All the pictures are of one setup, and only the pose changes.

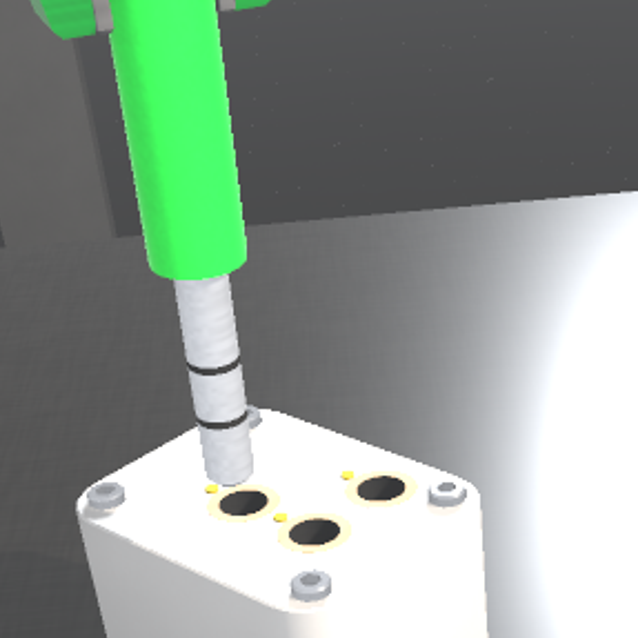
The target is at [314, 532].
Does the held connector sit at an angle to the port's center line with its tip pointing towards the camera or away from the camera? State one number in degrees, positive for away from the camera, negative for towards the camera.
3
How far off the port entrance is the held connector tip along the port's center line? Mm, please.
12 mm

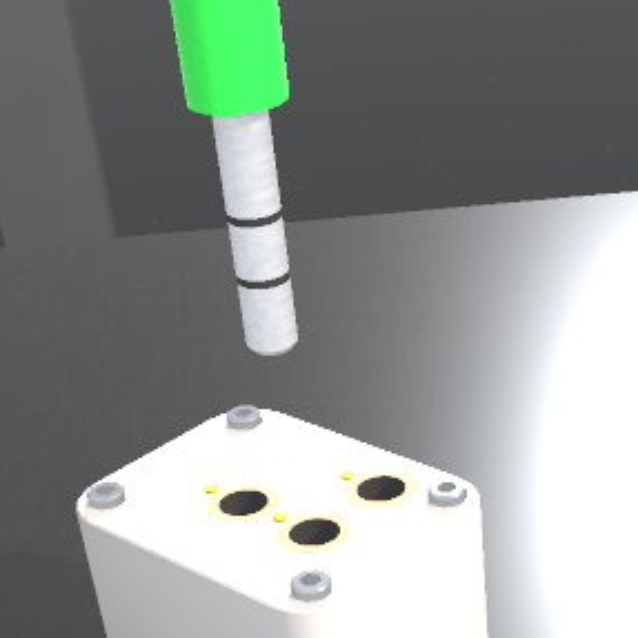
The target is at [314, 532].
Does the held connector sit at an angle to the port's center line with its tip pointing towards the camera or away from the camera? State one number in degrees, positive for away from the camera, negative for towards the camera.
0
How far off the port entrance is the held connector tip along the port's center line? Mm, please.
28 mm

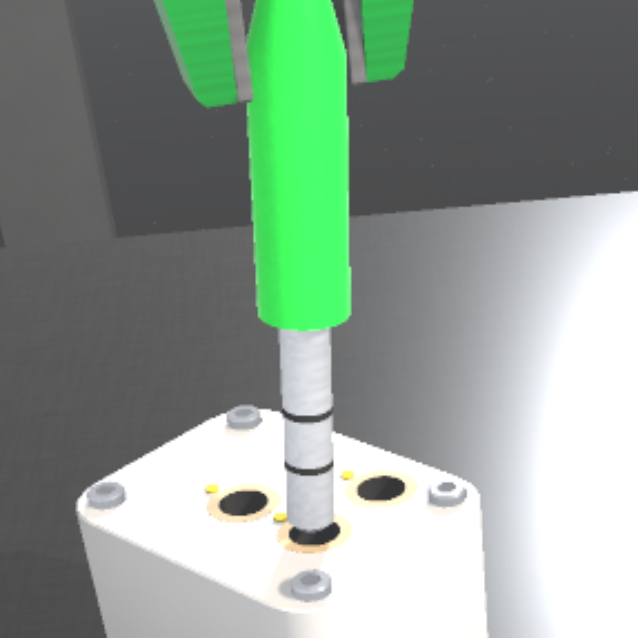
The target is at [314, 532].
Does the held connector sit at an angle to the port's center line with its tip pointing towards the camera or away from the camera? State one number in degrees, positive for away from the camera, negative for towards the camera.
-1
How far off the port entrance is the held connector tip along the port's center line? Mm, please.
1 mm

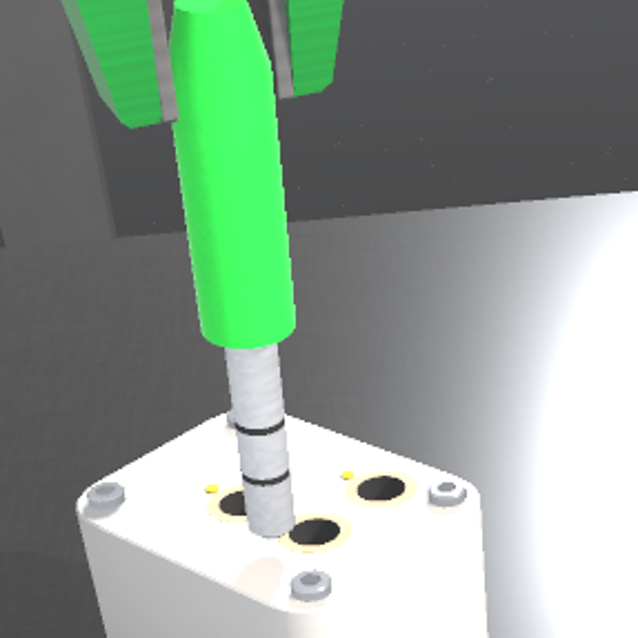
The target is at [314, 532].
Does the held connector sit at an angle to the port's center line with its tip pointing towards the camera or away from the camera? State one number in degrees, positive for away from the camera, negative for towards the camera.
4
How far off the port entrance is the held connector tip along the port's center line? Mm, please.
2 mm

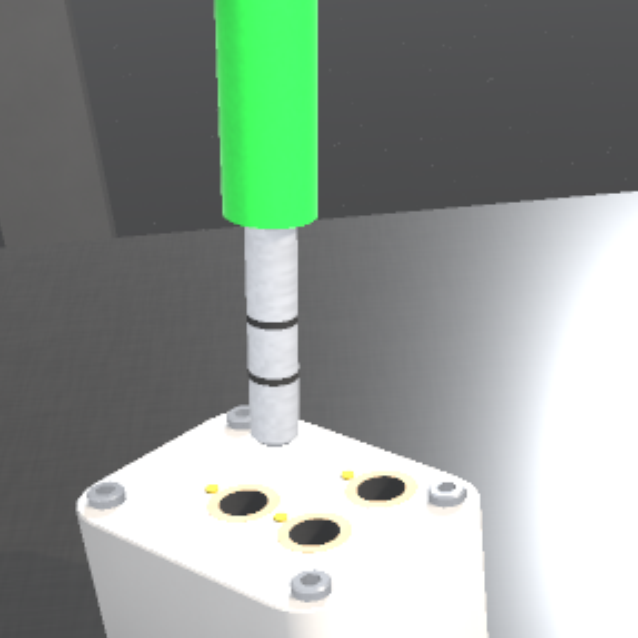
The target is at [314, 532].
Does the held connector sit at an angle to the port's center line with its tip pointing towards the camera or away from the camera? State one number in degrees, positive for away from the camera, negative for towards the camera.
-1
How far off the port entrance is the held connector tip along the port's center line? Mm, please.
14 mm

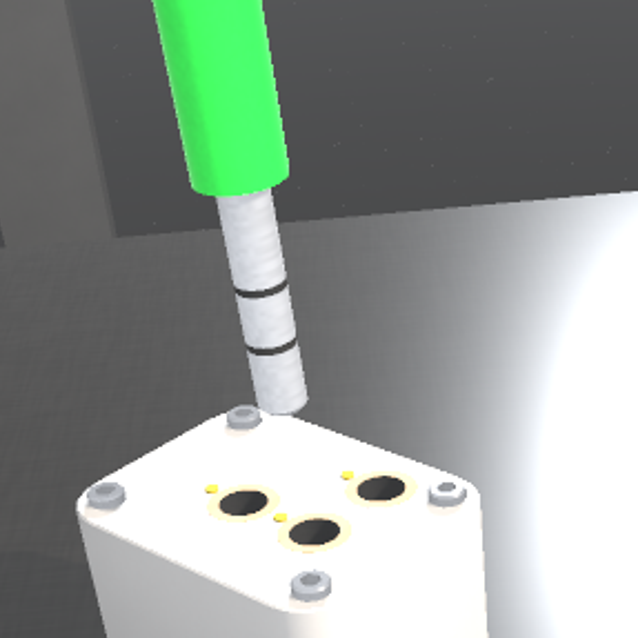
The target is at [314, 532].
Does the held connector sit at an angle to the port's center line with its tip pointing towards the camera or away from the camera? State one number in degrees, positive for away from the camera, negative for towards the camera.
1
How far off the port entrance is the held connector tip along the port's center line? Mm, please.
19 mm

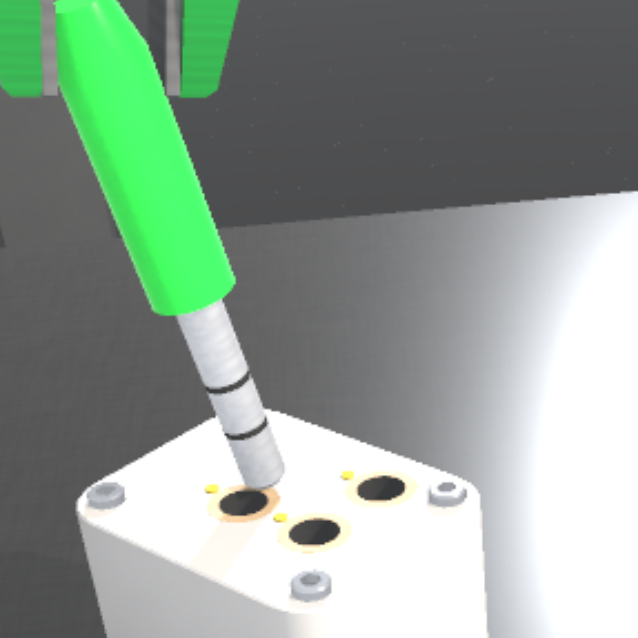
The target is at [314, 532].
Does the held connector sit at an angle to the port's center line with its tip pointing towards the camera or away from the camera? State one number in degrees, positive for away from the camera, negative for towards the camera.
2
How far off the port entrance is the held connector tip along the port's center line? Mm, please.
1 mm

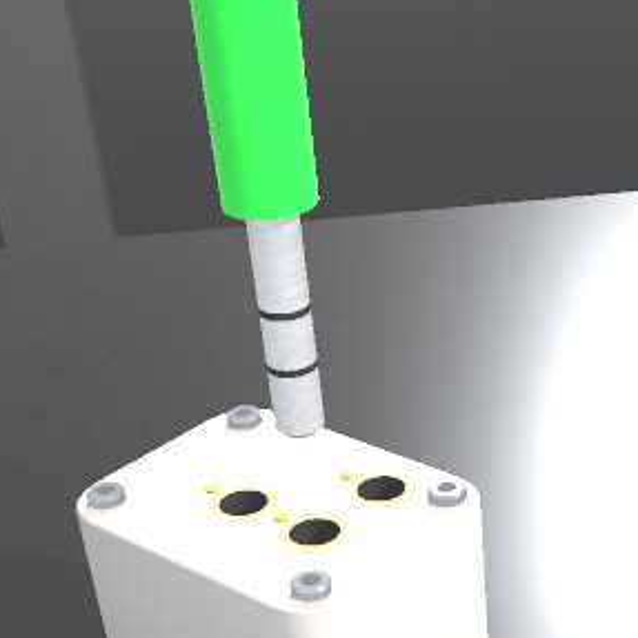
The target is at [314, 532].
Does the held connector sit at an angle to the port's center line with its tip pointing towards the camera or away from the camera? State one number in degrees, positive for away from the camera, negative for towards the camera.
0
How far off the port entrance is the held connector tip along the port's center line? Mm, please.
16 mm
